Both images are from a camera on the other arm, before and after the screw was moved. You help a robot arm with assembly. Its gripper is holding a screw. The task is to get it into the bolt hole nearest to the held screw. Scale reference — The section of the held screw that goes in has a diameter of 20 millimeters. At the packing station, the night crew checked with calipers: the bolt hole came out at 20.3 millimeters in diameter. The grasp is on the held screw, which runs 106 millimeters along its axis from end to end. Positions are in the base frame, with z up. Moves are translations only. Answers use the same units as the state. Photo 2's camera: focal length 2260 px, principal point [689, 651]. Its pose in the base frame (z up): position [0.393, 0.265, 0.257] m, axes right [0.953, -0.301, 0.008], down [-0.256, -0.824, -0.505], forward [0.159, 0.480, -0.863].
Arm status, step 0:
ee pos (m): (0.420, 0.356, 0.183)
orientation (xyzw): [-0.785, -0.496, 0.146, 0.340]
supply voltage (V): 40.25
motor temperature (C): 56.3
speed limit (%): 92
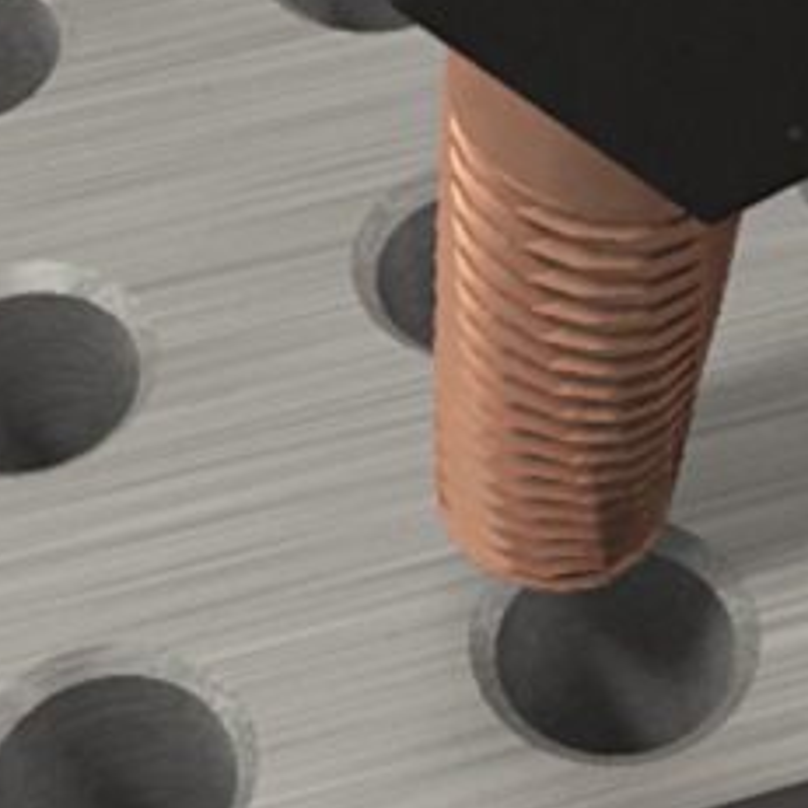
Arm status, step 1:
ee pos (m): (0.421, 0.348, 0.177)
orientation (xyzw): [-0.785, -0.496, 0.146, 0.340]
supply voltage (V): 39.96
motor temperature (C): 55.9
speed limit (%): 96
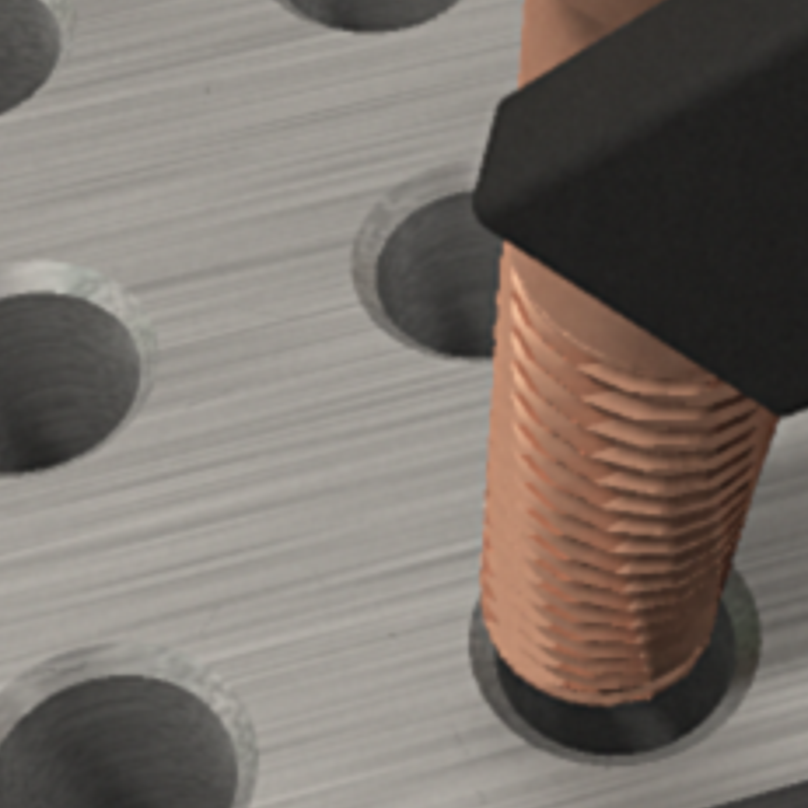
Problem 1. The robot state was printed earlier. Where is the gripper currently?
(0.421, 0.348, 0.177)
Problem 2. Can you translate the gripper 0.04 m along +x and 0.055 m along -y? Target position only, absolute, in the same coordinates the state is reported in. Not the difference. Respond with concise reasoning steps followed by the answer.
Now at (0.421, 0.348, 0.177)
Move by (0.040, -0.055, 0.000)
x: 0.421 + 0.040 = 0.461
y: 0.348 - 0.055 = 0.293
z: 0.177 + 0.000 = 0.177
Answer: (0.461, 0.293, 0.177)
